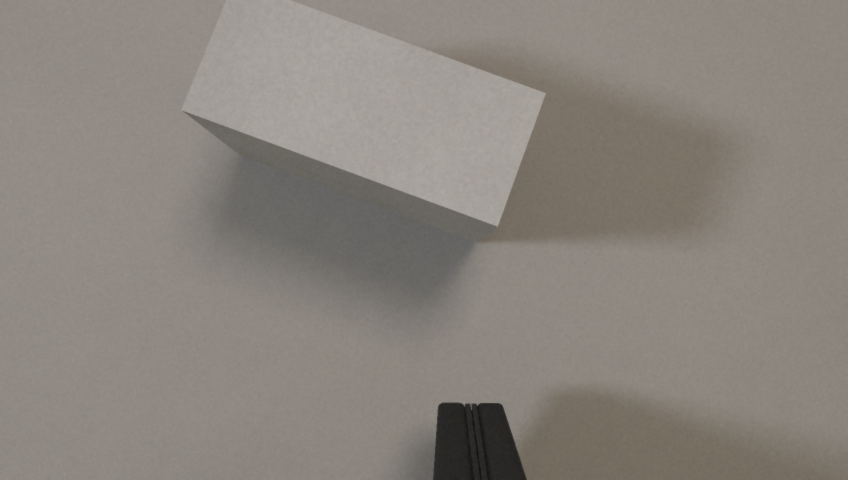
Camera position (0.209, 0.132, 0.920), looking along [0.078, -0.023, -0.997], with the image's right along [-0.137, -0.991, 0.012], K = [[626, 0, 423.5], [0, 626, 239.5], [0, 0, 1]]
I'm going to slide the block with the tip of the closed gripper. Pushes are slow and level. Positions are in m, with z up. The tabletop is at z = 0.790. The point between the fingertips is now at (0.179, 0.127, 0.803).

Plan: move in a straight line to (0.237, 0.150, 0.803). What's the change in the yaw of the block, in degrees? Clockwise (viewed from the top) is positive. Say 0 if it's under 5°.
19
